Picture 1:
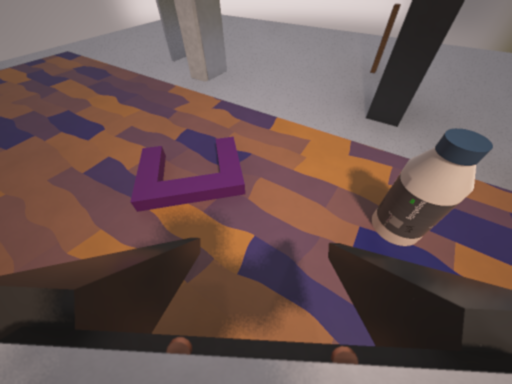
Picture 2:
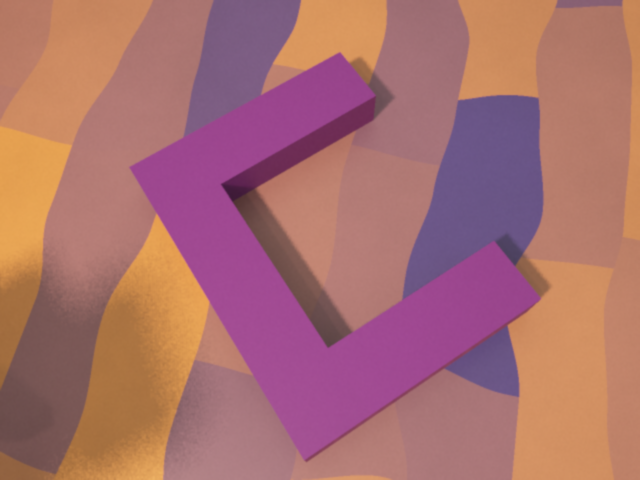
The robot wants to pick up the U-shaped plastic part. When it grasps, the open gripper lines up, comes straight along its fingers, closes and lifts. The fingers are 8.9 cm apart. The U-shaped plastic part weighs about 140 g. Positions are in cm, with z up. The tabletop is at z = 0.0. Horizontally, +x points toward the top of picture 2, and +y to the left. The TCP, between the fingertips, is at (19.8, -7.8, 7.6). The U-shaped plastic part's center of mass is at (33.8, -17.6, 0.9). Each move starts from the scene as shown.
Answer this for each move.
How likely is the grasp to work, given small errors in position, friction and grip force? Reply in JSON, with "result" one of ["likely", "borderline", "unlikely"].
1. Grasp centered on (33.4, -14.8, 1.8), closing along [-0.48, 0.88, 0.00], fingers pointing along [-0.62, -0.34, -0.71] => {"result": "likely"}
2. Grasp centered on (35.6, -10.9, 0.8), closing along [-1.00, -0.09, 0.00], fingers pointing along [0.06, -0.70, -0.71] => {"result": "unlikely"}
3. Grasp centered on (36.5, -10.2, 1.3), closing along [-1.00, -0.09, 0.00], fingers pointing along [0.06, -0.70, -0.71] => {"result": "unlikely"}
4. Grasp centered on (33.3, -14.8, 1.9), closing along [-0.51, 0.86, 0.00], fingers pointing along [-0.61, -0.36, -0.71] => {"result": "borderline"}
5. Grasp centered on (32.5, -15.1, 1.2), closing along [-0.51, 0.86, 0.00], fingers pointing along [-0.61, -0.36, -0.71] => {"result": "likely"}
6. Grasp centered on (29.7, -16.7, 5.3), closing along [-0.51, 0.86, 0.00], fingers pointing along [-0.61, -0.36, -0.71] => {"result": "unlikely"}
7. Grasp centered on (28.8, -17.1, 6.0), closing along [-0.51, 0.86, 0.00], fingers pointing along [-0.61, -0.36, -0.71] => {"result": "unlikely"}
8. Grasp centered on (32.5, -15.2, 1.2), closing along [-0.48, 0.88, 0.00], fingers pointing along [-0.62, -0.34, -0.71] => {"result": "likely"}
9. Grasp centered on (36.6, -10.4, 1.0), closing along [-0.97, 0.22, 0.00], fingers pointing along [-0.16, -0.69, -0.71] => {"result": "unlikely"}
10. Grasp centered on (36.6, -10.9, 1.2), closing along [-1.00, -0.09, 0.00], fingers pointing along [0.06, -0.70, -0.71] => {"result": "unlikely"}
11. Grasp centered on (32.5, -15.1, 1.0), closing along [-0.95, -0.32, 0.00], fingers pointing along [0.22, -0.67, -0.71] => {"result": "unlikely"}
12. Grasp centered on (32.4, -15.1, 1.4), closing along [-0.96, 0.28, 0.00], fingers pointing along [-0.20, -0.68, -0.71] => {"result": "unlikely"}
